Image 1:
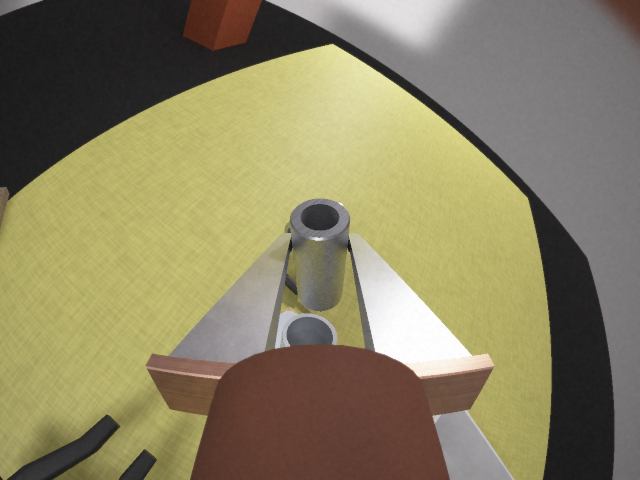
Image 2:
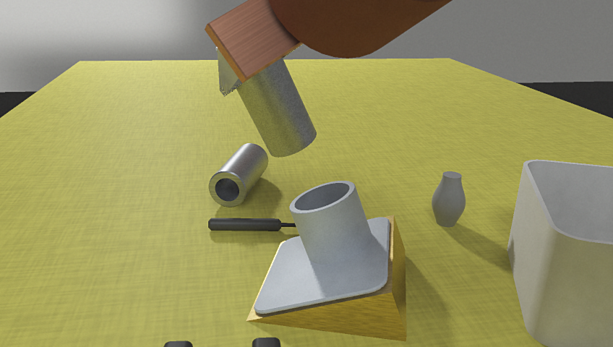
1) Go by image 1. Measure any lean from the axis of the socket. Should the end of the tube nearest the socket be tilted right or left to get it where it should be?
left
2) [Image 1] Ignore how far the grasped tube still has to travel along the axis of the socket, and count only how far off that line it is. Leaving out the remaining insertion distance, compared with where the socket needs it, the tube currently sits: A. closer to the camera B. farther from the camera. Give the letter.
B
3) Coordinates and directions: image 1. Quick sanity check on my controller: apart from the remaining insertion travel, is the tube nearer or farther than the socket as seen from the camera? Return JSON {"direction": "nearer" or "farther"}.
{"direction": "farther"}
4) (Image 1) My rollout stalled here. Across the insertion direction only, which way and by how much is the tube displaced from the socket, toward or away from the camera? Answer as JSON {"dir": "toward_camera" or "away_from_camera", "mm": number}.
{"dir": "away_from_camera", "mm": 15.2}
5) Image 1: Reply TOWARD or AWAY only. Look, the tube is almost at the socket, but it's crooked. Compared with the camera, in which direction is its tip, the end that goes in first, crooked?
AWAY
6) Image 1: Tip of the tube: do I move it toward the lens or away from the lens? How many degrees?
Toward the lens, 10°
